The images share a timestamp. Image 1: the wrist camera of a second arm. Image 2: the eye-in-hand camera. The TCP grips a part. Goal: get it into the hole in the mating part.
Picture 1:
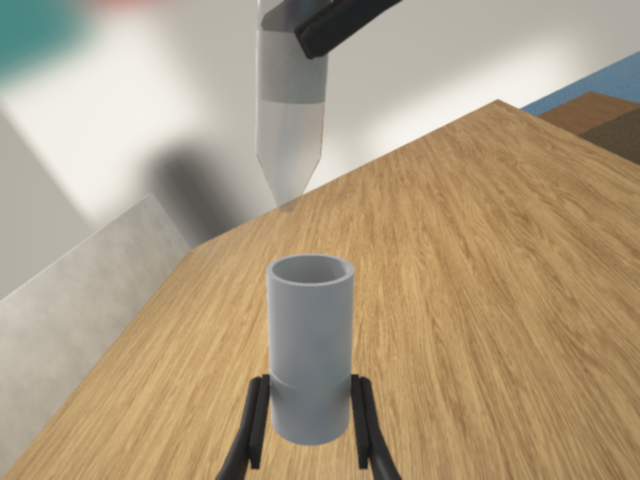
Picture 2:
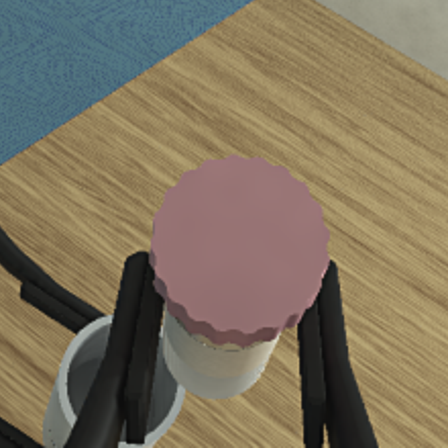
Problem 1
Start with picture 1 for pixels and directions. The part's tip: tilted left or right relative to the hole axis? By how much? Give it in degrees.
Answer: Left, 3°

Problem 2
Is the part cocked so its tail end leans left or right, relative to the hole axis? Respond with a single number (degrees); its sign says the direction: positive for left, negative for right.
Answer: -3

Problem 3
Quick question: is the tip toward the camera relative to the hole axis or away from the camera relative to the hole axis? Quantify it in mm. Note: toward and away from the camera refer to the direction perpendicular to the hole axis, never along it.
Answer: Away, 10.9 mm

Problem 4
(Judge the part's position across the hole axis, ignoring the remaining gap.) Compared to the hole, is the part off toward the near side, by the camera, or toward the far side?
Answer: Toward the far side, 10.9 mm.

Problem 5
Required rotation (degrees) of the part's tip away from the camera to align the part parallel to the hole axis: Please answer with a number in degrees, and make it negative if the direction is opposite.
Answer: -8

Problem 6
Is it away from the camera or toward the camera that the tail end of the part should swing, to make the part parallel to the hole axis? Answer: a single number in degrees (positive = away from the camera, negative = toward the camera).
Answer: 8
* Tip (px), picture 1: (286, 209)
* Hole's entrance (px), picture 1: (310, 268)
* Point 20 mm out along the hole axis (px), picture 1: (310, 185)
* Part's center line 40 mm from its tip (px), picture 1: (293, 37)
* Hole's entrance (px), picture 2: (123, 379)
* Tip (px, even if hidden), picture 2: (210, 364)
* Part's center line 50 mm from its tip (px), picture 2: (236, 256)
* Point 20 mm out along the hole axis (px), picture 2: (140, 349)
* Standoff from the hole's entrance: 11.7 mm
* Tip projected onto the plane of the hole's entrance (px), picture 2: (196, 380)
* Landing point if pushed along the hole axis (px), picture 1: (287, 253)

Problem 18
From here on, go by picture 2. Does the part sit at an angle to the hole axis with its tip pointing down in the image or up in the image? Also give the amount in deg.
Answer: 0°
